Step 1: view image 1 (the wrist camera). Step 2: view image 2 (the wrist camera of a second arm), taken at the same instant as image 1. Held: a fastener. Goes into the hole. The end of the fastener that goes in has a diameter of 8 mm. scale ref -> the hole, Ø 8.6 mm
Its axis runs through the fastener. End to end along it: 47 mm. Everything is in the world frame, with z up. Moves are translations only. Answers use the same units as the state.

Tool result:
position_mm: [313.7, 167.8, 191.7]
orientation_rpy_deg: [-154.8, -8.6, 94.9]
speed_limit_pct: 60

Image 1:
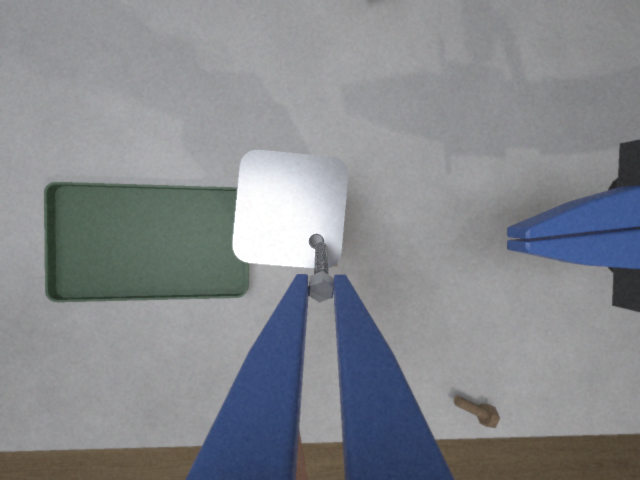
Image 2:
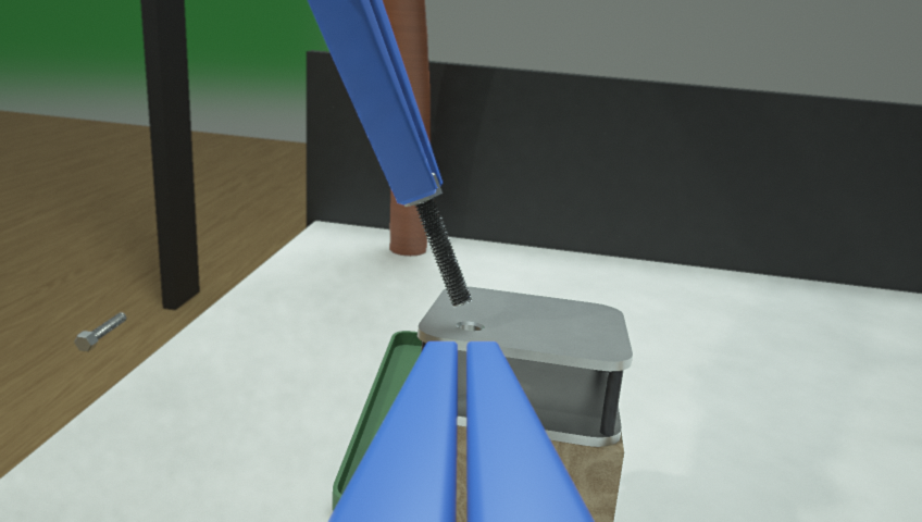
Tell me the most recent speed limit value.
60%
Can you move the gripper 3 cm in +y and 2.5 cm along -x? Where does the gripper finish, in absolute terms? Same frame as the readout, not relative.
[288.7, 197.8, 191.7]
